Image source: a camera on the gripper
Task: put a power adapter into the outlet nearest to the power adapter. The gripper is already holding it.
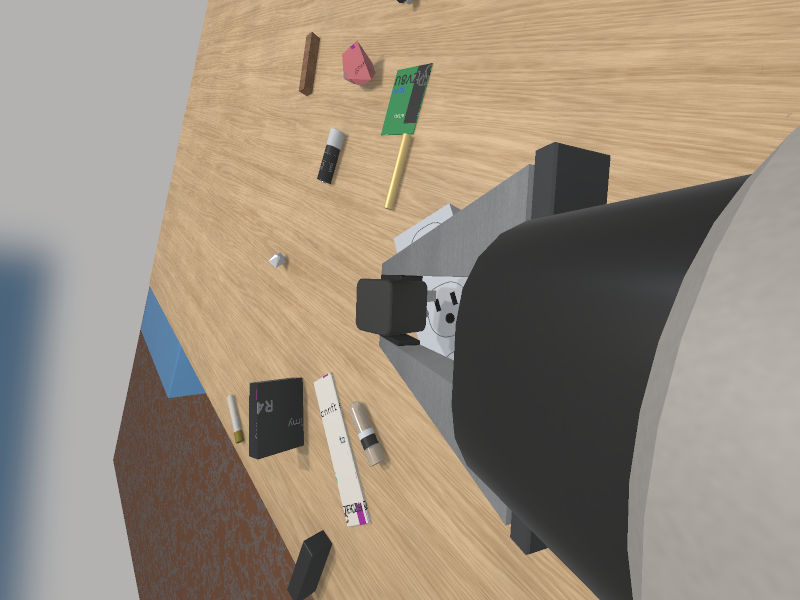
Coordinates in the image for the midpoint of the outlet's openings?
(447, 309)
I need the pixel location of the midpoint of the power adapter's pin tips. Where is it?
(426, 303)
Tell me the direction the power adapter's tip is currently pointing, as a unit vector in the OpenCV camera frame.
[0.71, -0.02, 0.70]
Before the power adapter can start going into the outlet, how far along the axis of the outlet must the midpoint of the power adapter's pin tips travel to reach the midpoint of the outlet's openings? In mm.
17 mm
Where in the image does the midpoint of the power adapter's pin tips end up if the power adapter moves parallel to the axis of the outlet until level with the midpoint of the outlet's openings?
(442, 305)
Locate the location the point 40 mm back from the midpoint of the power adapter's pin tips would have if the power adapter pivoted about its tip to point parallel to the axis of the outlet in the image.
(380, 298)
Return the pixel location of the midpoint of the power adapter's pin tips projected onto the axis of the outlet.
(431, 307)
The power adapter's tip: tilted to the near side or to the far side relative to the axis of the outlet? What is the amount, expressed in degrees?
near side, 5°
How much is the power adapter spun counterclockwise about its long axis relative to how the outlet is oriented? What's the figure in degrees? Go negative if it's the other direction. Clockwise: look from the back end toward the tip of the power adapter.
-25
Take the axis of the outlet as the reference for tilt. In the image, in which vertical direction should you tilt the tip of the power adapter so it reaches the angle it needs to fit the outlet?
Down
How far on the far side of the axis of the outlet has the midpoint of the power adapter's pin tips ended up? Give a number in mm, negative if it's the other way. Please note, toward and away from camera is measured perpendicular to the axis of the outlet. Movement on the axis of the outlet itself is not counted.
+4
